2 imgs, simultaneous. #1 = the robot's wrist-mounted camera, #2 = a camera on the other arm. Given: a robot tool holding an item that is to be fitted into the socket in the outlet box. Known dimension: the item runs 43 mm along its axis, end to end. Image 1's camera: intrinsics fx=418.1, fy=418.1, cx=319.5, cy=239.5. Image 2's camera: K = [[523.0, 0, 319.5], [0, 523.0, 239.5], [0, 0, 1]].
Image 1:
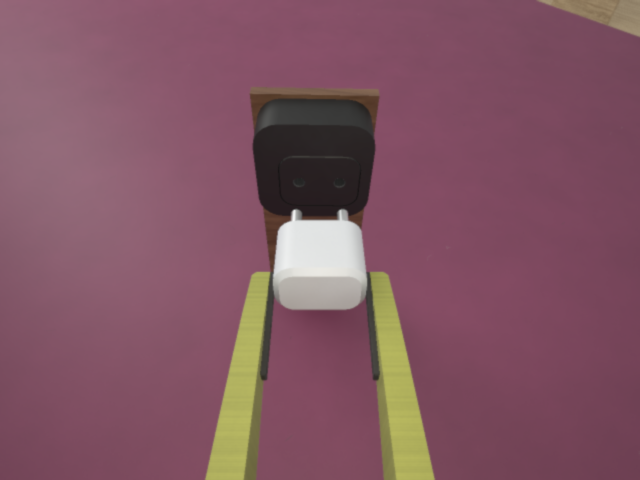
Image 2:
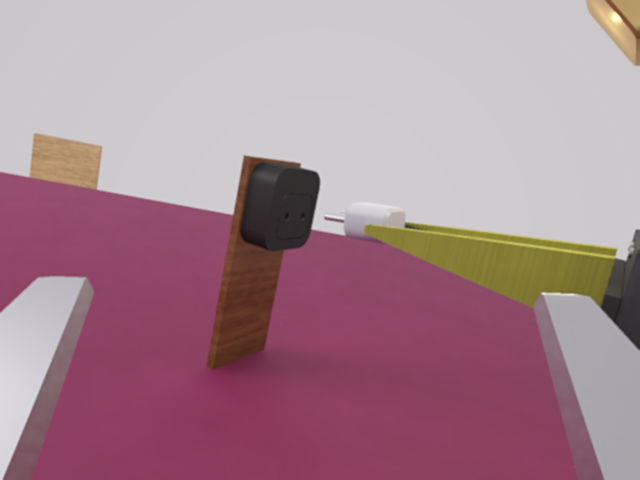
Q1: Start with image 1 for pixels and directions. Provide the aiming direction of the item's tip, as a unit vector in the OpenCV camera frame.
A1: [0.00, -0.68, 0.73]

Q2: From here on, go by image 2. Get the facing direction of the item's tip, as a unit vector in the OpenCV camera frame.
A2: [-0.86, -0.17, 0.49]

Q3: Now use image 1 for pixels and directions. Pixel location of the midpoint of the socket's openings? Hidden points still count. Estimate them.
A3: (319, 182)

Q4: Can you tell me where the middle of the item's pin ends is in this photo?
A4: (319, 212)

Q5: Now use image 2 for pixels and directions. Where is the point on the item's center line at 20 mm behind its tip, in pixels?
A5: (361, 220)

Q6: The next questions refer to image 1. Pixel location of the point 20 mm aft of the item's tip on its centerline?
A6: (319, 246)

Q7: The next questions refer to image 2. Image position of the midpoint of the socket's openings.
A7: (295, 216)

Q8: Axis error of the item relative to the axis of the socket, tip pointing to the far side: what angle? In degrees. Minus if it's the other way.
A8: 1

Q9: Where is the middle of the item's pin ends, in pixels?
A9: (332, 215)

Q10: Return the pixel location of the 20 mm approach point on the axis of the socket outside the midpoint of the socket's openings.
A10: (320, 224)

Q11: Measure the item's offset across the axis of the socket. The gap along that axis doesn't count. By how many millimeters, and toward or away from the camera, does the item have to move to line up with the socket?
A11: 1 mm away from the camera.

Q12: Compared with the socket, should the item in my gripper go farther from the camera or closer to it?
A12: It should go farther from the camera.

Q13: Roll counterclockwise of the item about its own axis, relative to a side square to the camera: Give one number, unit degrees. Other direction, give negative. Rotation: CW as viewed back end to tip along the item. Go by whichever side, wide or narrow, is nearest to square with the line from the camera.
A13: 6

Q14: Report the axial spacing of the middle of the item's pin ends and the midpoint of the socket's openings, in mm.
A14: 27

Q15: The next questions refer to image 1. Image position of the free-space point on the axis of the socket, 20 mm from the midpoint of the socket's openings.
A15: (319, 212)

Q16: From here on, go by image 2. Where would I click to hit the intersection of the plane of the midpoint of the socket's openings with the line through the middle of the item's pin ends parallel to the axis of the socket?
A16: (297, 205)

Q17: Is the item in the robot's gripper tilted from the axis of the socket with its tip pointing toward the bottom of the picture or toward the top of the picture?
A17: down

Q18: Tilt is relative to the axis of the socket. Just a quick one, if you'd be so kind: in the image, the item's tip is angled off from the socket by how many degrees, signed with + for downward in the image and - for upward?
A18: +6°

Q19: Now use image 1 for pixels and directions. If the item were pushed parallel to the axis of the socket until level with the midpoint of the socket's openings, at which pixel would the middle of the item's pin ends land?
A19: (319, 170)
